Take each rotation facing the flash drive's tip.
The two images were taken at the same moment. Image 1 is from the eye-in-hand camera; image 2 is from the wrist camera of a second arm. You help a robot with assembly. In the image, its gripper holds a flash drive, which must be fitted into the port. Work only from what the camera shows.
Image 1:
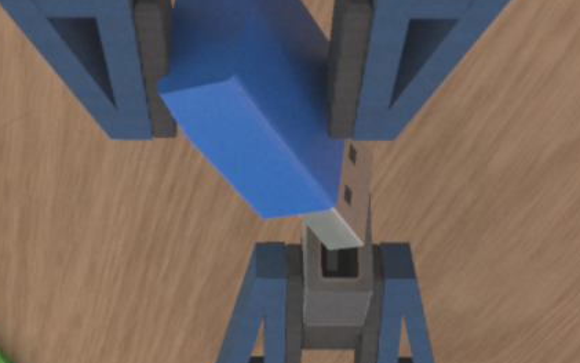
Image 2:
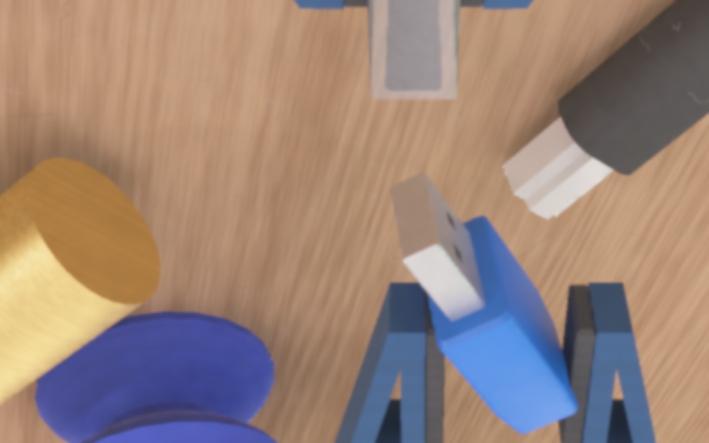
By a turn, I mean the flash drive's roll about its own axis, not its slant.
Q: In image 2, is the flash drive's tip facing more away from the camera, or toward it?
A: Toward

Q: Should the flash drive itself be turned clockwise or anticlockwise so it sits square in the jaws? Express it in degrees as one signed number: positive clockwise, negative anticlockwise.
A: 8
